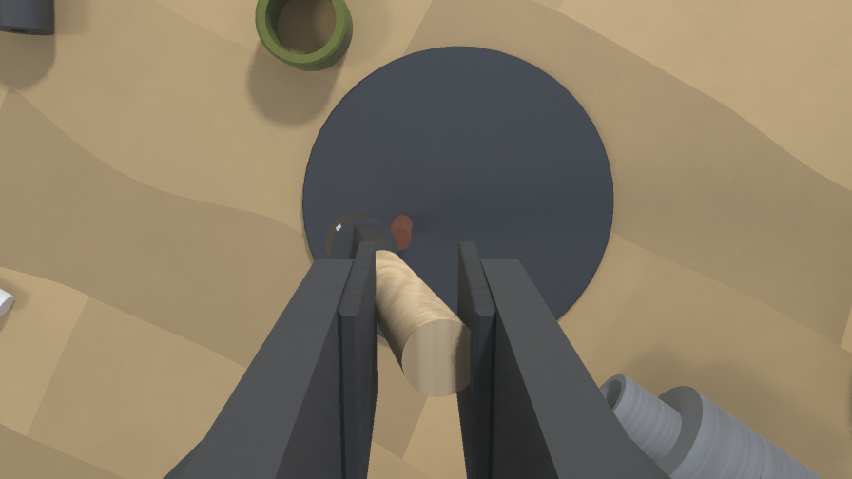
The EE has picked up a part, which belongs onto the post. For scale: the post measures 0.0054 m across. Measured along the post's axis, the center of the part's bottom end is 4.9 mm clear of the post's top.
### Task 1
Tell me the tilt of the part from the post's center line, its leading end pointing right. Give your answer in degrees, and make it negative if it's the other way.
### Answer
-12
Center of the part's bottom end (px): [357, 242]
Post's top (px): [398, 238]
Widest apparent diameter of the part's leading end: 63 px
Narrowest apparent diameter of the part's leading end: 62 px
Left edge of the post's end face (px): [387, 238]
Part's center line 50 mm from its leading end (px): [393, 292]
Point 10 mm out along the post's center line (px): [397, 245]
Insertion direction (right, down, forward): [0.01, -0.14, 0.99]
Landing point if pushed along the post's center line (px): [359, 239]
